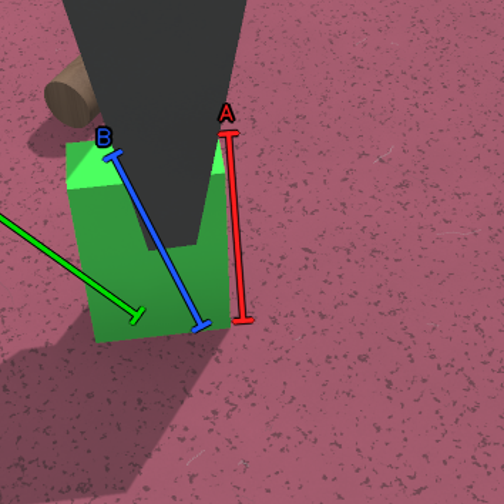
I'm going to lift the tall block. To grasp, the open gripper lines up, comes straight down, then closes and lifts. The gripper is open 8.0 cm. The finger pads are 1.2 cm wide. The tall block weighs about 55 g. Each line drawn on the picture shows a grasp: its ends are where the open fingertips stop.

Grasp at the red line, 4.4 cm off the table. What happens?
It's held firmly, and lifts cleanly.
